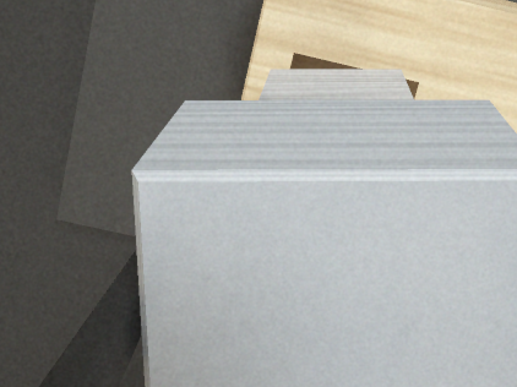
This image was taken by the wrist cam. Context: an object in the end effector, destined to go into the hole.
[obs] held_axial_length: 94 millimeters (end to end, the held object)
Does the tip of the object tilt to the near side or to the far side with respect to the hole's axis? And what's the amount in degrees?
far side, 1°

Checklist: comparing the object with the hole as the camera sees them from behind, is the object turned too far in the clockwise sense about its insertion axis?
No

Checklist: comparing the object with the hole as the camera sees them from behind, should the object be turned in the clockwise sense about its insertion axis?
Yes

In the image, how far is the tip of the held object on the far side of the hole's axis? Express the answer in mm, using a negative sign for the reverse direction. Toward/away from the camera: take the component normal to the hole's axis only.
-4.1

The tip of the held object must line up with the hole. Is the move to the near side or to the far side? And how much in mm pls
far side, 4.1 mm
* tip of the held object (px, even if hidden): [335, 112]
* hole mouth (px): [345, 111]
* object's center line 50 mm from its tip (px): [336, 196]
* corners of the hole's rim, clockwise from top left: [293, 52], [419, 82], [395, 168], [272, 140]
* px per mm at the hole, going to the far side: 3.3
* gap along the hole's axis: 12.0 mm
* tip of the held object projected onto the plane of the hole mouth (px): [335, 98]
